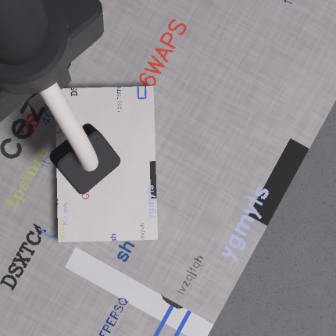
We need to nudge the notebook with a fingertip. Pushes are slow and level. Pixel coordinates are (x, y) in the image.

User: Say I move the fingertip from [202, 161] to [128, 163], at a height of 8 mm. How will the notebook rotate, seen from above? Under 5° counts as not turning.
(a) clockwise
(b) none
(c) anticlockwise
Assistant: b
